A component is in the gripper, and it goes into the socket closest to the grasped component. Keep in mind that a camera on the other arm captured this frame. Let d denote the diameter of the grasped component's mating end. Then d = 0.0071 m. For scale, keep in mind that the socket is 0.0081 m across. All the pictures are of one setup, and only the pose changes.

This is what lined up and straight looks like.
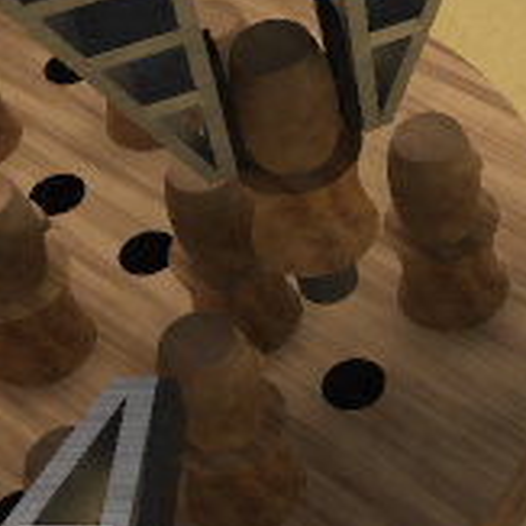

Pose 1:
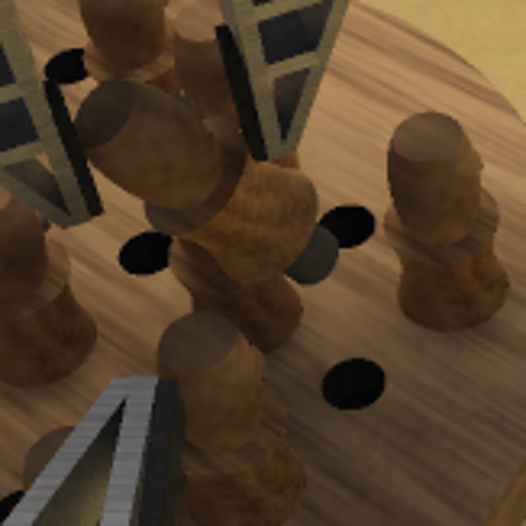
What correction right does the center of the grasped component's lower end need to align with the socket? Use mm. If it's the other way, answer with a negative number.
0.8
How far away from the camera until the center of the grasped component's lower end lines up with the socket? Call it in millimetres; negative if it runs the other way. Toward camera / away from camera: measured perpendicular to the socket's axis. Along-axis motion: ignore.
-4.9
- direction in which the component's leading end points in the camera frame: [0.53, 0.44, 0.72]
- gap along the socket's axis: 18.3 mm

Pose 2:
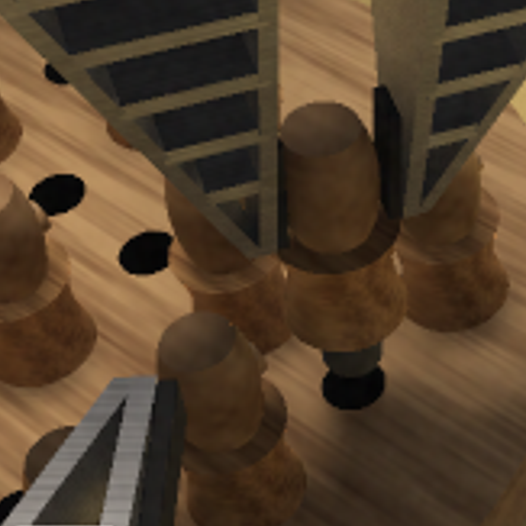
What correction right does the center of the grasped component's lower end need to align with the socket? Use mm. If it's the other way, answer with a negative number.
-0.7
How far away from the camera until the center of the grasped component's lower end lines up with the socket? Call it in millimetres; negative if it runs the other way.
4.2
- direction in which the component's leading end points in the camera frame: [0.04, 0.70, 0.71]
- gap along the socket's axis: 10.6 mm

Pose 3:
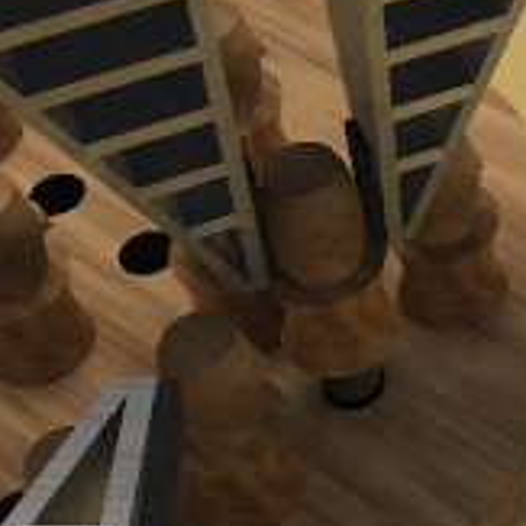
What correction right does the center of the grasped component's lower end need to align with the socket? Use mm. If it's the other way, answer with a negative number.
-0.1
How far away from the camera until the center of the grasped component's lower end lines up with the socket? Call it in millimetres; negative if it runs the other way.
0.0
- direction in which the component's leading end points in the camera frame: [0.10, 0.69, 0.71]
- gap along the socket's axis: 1.2 mm

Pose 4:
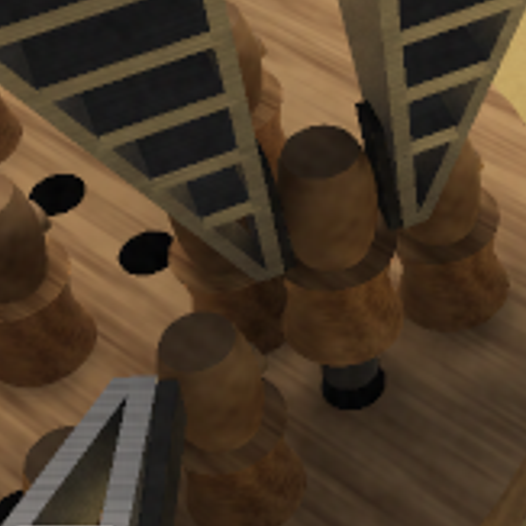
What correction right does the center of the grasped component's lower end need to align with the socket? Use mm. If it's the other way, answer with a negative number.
0.0
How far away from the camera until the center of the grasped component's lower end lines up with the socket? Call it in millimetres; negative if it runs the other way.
0.4
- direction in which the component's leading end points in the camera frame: [0.03, 0.70, 0.71]
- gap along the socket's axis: 3.7 mm

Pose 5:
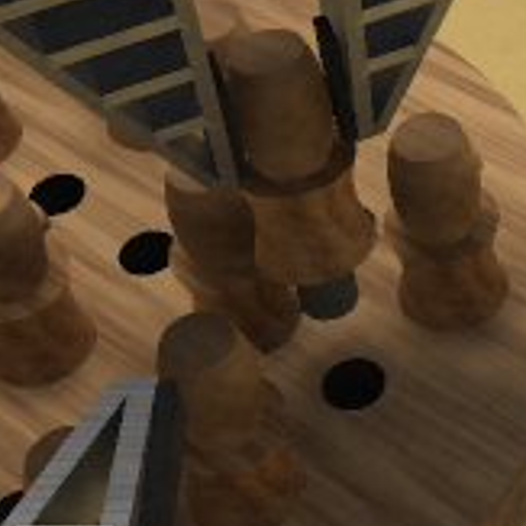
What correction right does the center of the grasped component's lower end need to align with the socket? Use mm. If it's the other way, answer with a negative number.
0.3
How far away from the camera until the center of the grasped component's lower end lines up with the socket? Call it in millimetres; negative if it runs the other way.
-3.1
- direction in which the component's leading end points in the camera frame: [0.13, 0.77, 0.63]
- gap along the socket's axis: 12.5 mm

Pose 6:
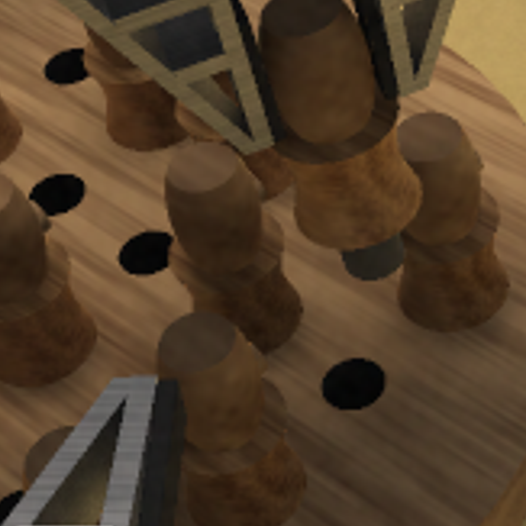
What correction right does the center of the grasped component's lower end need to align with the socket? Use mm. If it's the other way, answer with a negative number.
-5.8
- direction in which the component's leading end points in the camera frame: [0.16, 0.71, 0.69]
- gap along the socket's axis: 22.4 mm
